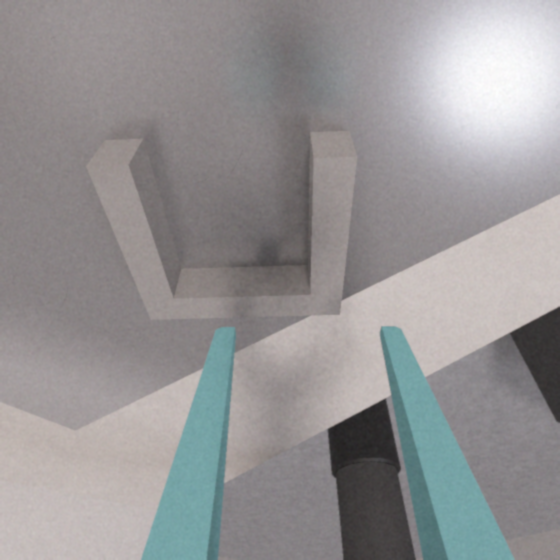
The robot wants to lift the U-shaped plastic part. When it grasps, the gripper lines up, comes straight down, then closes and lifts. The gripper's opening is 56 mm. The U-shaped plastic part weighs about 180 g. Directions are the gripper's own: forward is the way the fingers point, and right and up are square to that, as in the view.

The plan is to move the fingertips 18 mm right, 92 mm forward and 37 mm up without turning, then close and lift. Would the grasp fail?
Yes

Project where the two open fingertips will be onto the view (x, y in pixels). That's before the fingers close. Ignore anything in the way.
[280, 133] and [395, 132]
